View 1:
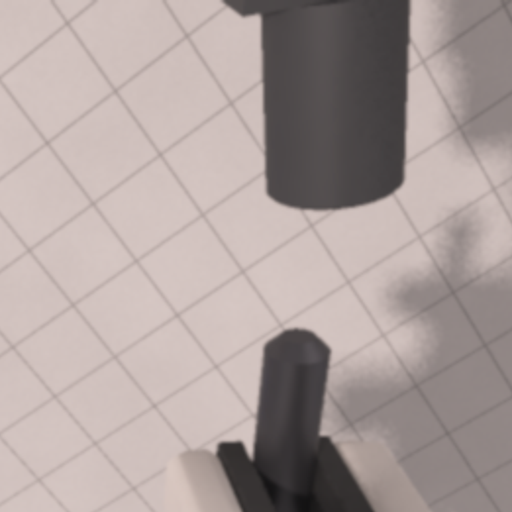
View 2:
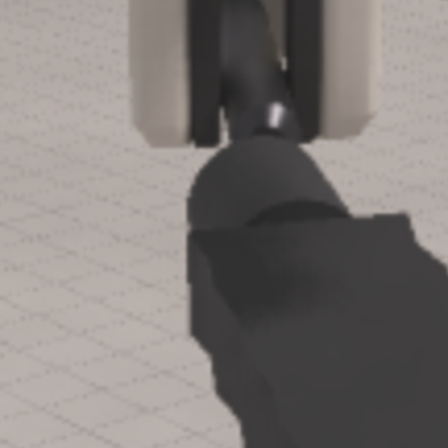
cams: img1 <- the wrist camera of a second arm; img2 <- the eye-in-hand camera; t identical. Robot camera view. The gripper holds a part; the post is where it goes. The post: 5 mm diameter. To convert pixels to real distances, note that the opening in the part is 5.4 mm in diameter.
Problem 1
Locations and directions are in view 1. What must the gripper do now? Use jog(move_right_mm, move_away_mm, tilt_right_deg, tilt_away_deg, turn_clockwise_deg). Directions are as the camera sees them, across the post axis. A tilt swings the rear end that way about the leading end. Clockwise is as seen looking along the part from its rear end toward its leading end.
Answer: jog(-1.2, -1.1, 7, 2, 0)
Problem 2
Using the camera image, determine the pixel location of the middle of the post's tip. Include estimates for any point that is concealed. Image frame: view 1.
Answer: (298, 335)
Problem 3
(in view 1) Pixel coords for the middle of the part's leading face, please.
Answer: (333, 187)
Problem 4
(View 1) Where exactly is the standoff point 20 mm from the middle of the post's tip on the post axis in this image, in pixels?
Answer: (330, 68)
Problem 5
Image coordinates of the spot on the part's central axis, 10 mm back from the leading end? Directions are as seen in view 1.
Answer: (333, 45)
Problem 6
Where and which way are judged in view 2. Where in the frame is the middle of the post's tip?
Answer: (266, 143)
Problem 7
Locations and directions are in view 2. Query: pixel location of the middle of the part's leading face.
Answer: (255, 203)
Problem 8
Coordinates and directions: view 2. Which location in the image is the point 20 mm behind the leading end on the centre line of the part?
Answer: (317, 308)
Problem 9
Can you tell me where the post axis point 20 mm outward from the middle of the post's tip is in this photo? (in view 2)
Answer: (287, 234)
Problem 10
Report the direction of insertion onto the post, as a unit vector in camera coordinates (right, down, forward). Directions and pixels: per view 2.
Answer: [0.07, -0.51, 0.86]
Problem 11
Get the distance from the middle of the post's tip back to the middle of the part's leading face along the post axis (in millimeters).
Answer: 11.4 mm
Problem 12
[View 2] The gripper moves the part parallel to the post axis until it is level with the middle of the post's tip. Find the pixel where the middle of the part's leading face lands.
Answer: (245, 153)
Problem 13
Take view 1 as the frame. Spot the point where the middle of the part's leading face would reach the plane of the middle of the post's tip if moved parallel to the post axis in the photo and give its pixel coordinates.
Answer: (315, 330)
